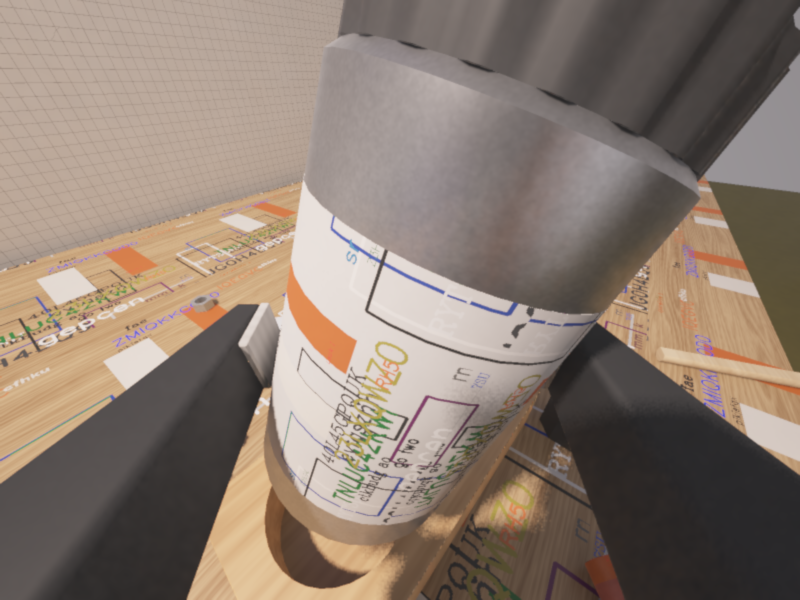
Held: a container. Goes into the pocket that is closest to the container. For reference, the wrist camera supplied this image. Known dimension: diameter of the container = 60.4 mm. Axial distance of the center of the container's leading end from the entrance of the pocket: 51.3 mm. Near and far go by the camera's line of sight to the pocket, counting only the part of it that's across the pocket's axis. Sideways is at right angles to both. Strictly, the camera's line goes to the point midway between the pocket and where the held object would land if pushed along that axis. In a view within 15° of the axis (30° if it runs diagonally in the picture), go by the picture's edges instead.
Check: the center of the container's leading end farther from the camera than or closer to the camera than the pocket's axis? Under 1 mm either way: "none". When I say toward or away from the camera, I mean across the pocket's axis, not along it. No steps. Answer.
closer
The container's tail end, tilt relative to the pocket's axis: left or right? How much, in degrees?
20° right
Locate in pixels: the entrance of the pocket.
(339,491)
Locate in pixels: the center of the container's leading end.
(363,434)
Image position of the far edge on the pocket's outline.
(325,430)
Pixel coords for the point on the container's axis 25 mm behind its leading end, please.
(386,384)
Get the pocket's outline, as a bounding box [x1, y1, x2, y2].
[264, 425, 408, 588]
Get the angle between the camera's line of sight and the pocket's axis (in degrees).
22
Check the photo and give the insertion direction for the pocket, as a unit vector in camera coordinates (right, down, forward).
[0.00, 0.79, 0.61]
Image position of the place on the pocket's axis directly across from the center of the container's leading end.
(317,431)
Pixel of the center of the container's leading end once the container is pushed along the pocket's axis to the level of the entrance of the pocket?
(374,494)
